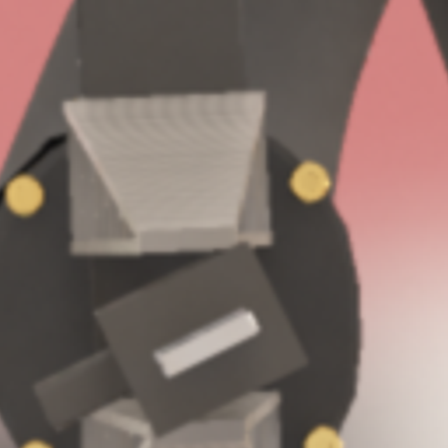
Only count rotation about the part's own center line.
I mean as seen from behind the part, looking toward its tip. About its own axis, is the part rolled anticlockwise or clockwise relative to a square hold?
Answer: Clockwise
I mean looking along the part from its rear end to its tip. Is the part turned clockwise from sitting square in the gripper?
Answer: Yes
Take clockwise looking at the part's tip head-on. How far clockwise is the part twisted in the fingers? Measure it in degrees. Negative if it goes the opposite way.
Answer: -23.6
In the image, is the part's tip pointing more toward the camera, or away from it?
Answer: Toward
